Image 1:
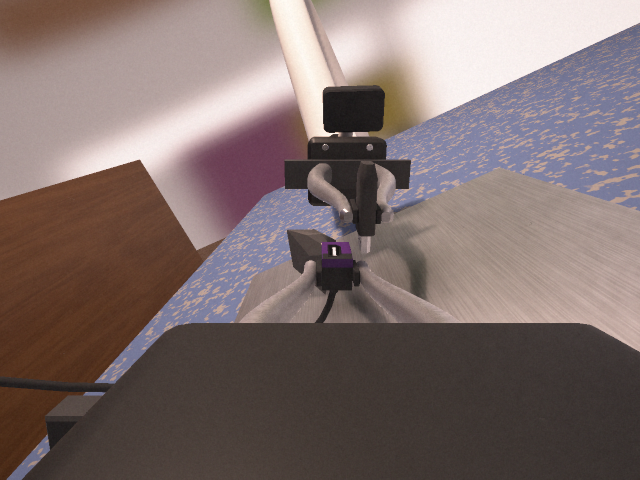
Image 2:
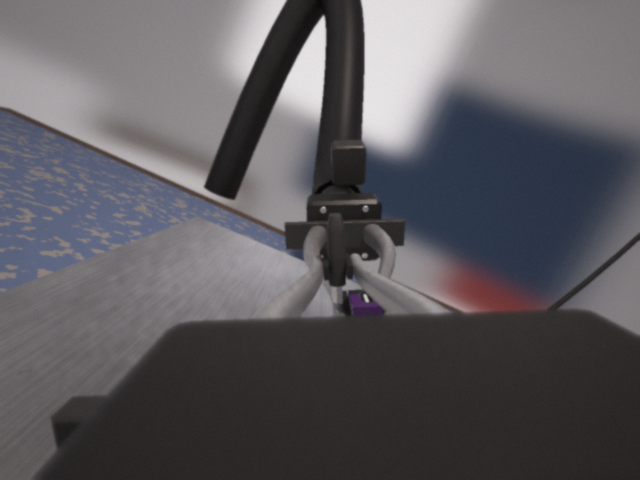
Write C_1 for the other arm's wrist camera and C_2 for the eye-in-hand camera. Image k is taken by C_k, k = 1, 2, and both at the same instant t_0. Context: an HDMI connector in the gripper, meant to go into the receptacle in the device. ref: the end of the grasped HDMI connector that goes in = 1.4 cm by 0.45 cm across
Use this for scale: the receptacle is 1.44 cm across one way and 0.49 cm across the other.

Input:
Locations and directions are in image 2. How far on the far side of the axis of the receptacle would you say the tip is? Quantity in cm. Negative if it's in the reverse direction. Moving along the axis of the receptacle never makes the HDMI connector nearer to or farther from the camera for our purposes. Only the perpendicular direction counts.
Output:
-0.30
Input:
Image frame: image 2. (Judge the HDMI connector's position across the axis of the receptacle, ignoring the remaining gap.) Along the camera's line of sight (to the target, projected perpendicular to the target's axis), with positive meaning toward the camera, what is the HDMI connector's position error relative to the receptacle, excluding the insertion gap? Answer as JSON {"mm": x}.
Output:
{"mm": 3.0}
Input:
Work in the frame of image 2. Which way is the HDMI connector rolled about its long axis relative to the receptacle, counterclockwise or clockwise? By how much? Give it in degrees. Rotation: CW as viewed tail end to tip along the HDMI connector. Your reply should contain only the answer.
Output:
0°
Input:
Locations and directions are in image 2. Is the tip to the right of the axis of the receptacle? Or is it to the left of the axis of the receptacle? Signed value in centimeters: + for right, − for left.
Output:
-1.42
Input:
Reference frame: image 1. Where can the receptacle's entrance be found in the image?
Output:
(334, 250)
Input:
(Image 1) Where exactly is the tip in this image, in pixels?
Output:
(364, 248)
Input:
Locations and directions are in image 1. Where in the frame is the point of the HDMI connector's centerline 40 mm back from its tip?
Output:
(367, 165)
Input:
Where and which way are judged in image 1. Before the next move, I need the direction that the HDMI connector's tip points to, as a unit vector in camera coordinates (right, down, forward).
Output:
[0.00, 0.95, 0.32]
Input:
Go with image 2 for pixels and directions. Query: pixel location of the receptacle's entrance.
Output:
(366, 296)
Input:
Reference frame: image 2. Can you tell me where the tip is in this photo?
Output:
(337, 298)
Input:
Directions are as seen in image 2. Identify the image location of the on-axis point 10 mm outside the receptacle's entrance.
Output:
(366, 277)
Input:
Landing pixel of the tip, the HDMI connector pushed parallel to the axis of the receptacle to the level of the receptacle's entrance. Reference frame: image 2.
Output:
(337, 299)
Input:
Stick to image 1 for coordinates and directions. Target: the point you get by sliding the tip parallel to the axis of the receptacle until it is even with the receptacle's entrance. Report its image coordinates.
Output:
(364, 248)
